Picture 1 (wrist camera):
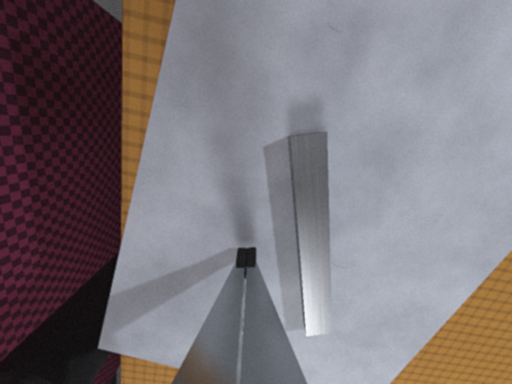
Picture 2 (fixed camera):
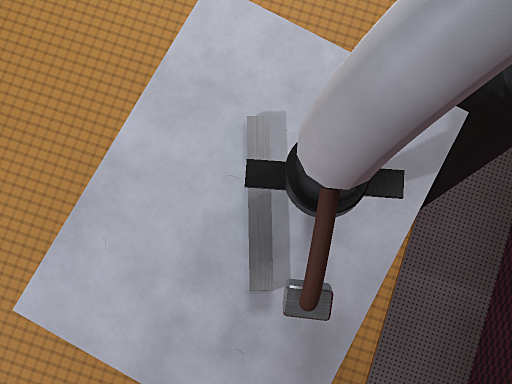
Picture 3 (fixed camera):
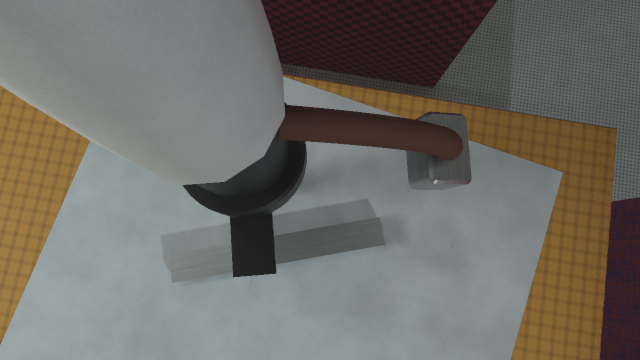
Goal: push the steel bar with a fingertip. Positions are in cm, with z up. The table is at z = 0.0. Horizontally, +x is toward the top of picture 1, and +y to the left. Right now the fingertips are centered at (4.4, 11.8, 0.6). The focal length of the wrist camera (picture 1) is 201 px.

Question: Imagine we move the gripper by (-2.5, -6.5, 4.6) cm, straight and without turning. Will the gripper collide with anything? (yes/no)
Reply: no
